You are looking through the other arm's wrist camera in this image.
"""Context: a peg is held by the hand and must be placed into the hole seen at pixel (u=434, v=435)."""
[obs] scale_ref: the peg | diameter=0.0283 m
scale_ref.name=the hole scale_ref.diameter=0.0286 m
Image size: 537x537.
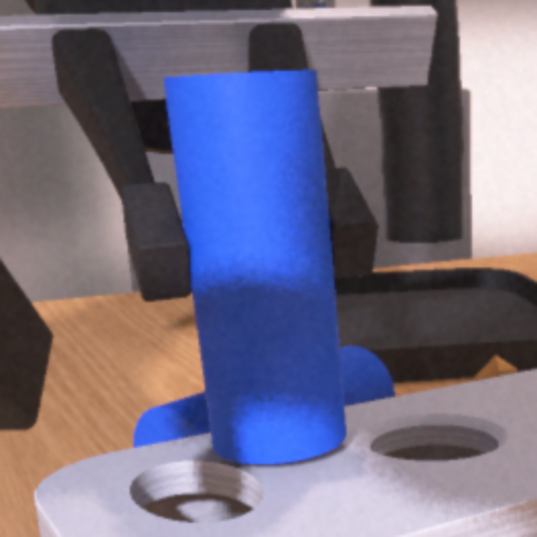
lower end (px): [280, 438]
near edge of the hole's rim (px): [440, 457]
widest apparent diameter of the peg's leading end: 134 px
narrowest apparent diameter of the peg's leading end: 45 px
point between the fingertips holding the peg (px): [263, 262]
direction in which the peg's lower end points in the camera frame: [0.05, 0.94, 0.33]
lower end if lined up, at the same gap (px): [434, 424]

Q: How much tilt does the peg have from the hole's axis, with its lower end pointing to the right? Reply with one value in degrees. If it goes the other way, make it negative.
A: 2.0

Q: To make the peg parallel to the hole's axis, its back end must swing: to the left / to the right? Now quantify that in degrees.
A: 2.0° right

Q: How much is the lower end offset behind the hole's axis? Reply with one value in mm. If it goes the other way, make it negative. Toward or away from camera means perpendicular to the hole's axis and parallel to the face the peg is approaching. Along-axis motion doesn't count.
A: -5.4

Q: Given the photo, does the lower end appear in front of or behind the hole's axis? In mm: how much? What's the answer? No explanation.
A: 5.4 mm in front

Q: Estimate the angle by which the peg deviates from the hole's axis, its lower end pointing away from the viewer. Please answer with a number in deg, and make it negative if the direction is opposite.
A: 1.5
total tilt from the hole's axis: 2.5°
